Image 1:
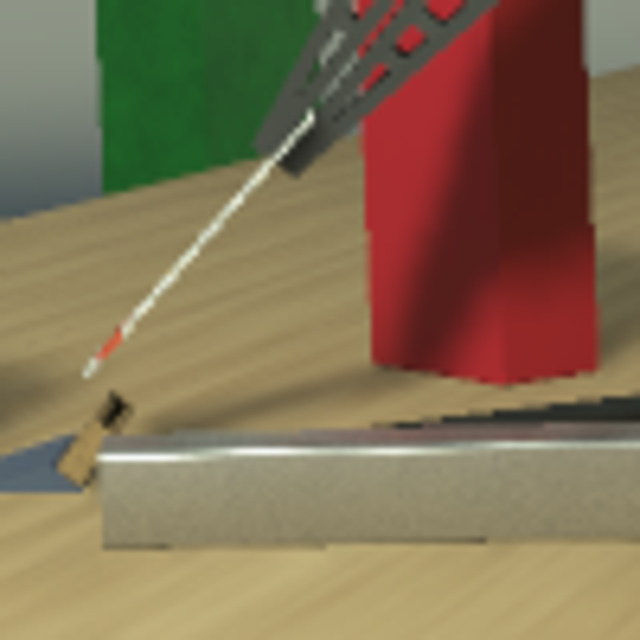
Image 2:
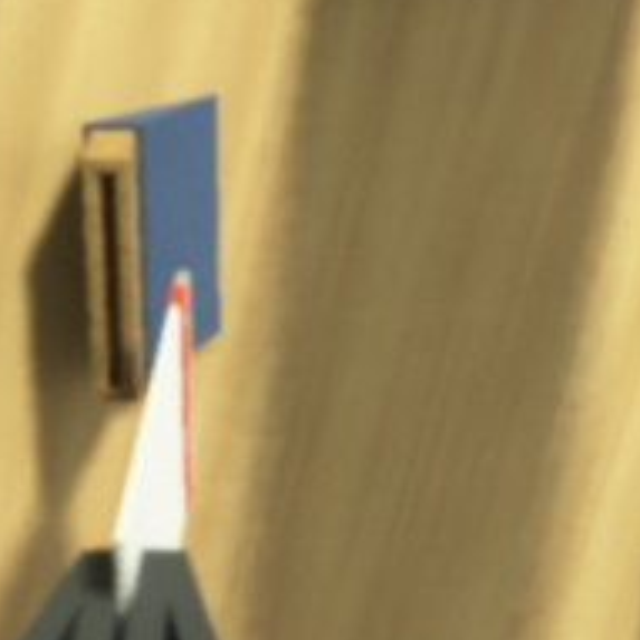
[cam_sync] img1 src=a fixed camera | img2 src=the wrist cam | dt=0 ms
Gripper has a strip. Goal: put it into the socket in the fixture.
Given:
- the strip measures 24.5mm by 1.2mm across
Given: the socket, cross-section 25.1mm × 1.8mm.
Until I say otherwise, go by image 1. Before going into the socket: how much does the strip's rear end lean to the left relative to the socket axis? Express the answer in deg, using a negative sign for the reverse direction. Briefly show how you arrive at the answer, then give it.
Tip at (90, 367)
50 mm back along its center line: (279, 152)
If it were straight, that would be at (268, 144)
The difference has a component of 13.4 px to the right
At about 5.86 px/mm, that's 13.4 / 5.86 = 2.3 mm
Its rear end leans asin(2.3 / 50) = 3° that way, so its tip points to the left
So: -3
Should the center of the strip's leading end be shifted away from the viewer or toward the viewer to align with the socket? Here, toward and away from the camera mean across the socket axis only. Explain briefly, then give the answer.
Image 1: tip at (90, 367), socket at (115, 414)
Image 2: tip at (186, 374), socket at (110, 284)
Let g be the gap along the axis, d the offset away from image 1's camera, and s the offset to the right in image 1
s ≈ -8.3 mm
In image 1 it looks 3.6 mm out along the axis: 0.98 g + 0.21 d = 3.6
In image 2 it looks 7.8 mm out along the axis: 0.36 g + 0.91 d + 0.21 s = 7.8
Solving: g = 1.6 mm, d = 9.9 mm
So: toward
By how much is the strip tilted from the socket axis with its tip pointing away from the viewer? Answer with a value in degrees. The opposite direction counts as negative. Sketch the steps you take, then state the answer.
If it were straight, the strip would be seen about 79° from end-on
It's seen about 80° from end-on
Its rear end leans 80 - 79 = 1° away from the viewer, so its tip points toward the viewer
So: -1
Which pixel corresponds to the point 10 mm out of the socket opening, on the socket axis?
(151, 369)
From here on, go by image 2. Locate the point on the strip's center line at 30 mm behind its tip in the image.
(159, 502)
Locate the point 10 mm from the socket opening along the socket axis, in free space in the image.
(103, 318)
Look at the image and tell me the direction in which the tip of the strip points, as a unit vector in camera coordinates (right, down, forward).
[0.05, -0.49, 0.87]
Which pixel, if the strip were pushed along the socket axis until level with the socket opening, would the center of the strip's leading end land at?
(186, 368)
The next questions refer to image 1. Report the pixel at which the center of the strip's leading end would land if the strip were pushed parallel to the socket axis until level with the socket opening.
(84, 374)
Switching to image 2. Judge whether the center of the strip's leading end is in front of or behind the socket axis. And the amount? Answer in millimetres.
behind, 8.3 mm
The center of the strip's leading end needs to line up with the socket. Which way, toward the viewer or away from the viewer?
toward
